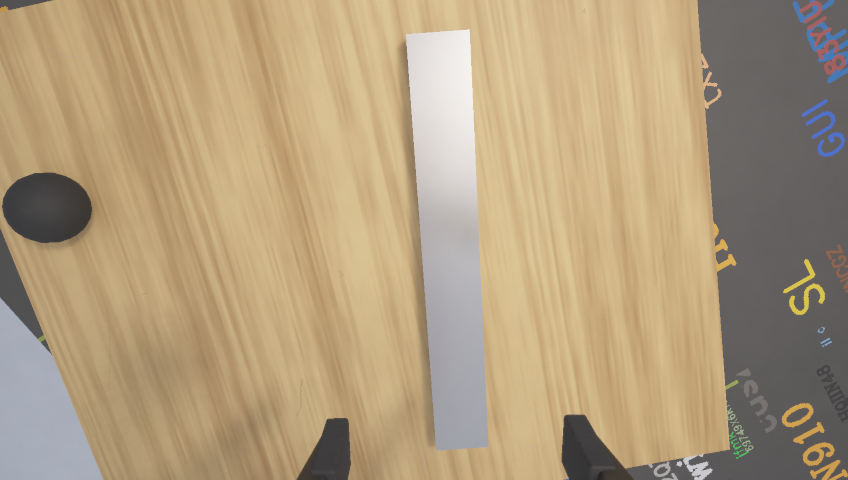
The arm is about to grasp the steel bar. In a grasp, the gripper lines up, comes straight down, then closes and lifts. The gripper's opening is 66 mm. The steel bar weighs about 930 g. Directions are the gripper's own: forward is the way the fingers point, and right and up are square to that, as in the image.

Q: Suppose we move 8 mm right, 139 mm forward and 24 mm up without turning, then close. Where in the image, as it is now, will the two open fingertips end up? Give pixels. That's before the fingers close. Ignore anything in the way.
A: (395, 254) and (508, 252)

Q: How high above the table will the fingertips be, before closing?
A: 7 mm

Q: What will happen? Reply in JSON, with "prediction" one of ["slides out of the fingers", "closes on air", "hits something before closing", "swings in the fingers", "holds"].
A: {"prediction": "holds"}

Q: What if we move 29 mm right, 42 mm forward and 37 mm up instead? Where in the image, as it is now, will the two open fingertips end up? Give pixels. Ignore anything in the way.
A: (438, 284) and (612, 281)

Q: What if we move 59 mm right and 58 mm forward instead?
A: (506, 354) and (660, 352)

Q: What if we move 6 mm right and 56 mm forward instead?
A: (383, 358) and (538, 356)

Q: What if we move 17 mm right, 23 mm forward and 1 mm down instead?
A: (408, 403) and (591, 400)

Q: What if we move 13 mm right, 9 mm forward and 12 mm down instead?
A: (394, 455) and (590, 452)

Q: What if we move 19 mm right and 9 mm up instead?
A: (410, 414) and (625, 411)

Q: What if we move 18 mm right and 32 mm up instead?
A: (407, 346) and (629, 342)
